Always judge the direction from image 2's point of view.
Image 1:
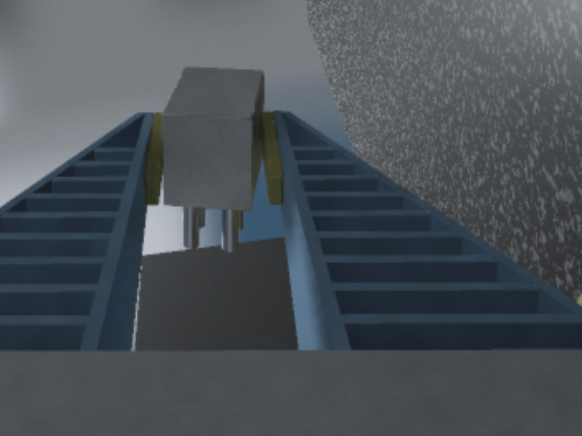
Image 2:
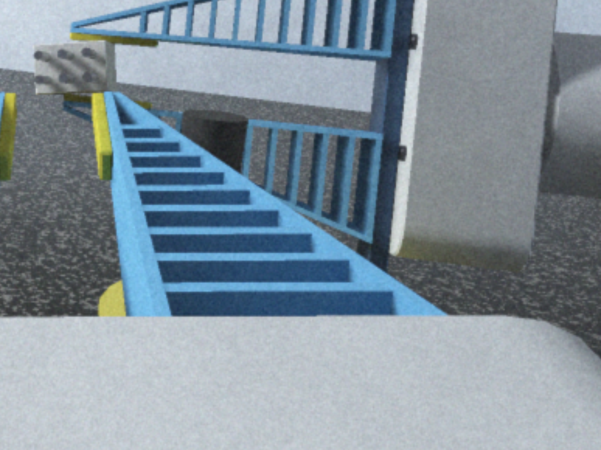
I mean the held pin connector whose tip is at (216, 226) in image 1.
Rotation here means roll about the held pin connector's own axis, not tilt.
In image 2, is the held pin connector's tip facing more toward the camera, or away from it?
toward

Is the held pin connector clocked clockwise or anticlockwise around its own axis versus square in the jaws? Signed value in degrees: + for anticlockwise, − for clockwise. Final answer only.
+8.5

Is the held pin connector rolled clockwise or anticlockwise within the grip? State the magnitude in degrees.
anticlockwise, 8.5 degrees
